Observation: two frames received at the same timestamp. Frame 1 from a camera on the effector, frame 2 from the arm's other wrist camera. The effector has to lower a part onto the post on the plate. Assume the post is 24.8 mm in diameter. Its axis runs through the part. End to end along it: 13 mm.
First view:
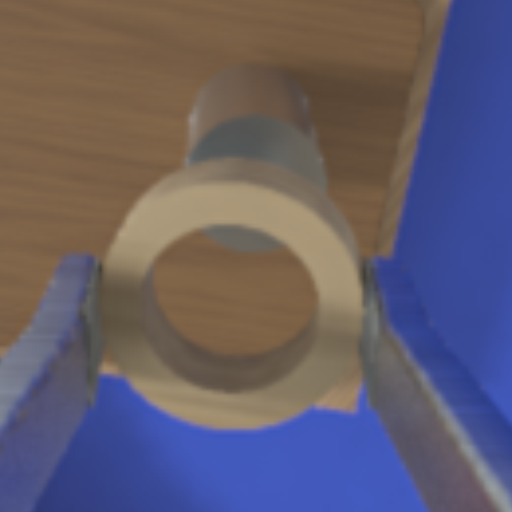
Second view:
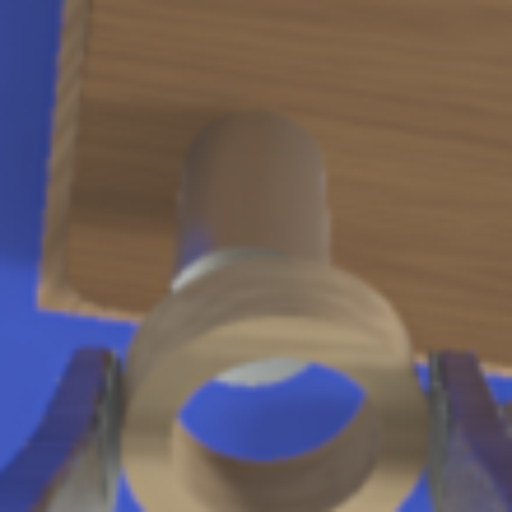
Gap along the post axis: 2.60 cm
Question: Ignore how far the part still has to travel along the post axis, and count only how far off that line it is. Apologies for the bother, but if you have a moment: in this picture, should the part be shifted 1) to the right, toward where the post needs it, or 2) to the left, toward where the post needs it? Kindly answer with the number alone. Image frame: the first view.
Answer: 1
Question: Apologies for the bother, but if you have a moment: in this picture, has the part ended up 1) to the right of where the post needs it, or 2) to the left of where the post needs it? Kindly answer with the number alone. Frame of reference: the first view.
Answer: 2
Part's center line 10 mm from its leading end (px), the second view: (274, 429)
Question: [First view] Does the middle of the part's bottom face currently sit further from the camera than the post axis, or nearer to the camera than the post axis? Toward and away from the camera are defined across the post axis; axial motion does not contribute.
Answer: Further
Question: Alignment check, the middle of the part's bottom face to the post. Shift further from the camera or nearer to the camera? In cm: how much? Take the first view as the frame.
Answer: Nearer, 0.70 cm
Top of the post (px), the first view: (254, 185)
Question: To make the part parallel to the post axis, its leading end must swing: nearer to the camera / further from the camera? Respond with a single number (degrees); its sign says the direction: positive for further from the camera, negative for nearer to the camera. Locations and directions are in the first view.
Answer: -0.4
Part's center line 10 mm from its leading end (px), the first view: (231, 302)
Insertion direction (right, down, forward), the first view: [0.00, -0.34, 0.94]
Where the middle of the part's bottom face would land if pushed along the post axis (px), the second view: (269, 277)
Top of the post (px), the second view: (249, 318)
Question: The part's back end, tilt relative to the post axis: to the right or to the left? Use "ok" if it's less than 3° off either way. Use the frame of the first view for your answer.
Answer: Left
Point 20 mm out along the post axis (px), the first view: (256, 222)
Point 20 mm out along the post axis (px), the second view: (246, 398)
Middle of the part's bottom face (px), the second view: (268, 382)
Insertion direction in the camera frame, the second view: [0.00, -0.56, 0.83]
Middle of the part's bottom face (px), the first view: (237, 277)
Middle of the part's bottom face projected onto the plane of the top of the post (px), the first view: (236, 224)
